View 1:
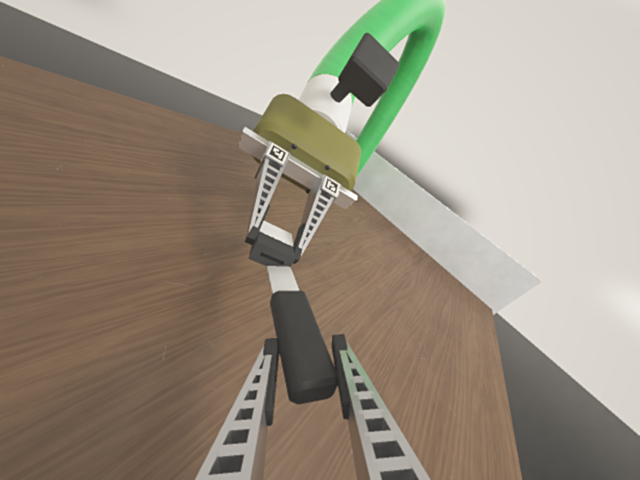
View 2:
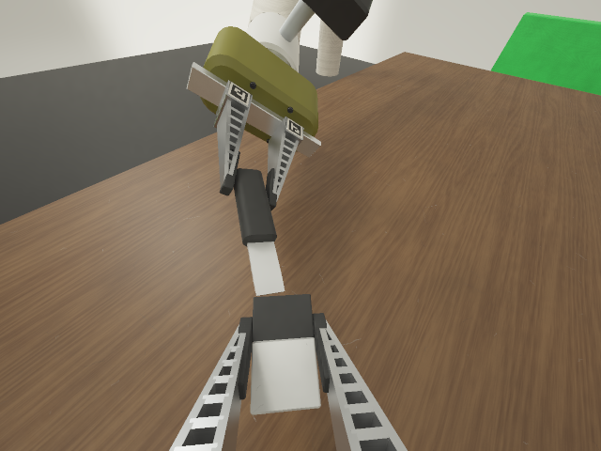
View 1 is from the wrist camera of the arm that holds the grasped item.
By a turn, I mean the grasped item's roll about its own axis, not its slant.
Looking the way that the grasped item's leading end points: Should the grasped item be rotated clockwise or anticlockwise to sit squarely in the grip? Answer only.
anticlockwise
